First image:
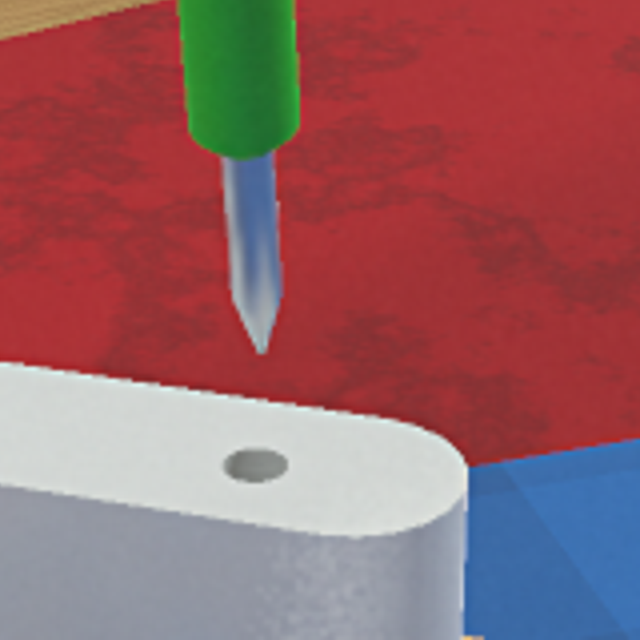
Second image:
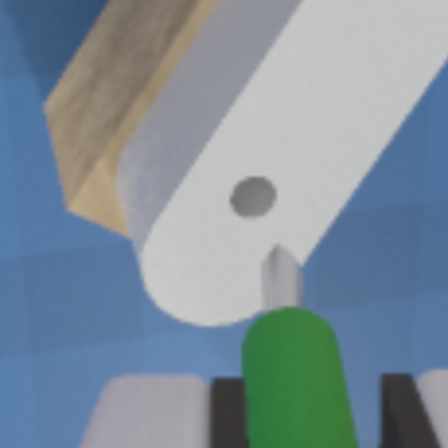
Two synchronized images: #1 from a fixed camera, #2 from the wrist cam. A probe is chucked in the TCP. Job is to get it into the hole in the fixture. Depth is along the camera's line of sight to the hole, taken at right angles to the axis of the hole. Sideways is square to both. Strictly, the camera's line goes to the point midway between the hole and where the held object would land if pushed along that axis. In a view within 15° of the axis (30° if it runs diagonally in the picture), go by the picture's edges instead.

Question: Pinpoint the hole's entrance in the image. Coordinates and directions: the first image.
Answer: [255, 465]

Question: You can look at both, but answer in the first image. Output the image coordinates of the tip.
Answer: [261, 351]

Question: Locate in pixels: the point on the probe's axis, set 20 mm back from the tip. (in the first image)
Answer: [248, 170]

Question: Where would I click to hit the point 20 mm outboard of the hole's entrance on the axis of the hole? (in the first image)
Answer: [259, 257]

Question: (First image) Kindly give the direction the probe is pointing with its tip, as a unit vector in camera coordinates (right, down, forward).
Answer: [0.00, 0.88, 0.47]

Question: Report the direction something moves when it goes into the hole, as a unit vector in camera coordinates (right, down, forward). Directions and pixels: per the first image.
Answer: [-0.04, 0.97, 0.22]

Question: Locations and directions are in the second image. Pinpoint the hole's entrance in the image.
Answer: [253, 197]

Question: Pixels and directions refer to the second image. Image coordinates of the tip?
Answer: [277, 245]

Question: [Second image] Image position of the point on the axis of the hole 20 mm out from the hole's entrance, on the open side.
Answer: [299, 285]

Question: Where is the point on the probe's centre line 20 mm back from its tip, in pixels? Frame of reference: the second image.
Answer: [287, 326]

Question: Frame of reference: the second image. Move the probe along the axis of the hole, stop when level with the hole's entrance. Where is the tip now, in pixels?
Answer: [253, 200]

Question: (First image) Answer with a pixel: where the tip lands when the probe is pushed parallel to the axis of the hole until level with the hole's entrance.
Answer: [259, 464]

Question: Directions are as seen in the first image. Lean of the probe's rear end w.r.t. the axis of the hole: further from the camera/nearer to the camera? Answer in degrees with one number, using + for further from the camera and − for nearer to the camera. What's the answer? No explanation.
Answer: -14.7

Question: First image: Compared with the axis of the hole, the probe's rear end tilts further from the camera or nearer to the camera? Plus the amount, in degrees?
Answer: nearer, 14.7°

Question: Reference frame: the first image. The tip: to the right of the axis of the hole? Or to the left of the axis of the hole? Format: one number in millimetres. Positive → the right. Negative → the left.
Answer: +0.3

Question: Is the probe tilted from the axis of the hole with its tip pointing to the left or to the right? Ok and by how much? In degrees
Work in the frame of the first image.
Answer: right, 4.1°

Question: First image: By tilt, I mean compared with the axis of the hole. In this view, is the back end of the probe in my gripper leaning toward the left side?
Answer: Yes

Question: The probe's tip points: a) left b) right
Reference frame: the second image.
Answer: b

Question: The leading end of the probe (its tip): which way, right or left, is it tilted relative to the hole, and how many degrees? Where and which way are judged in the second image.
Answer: Right, 8.4°
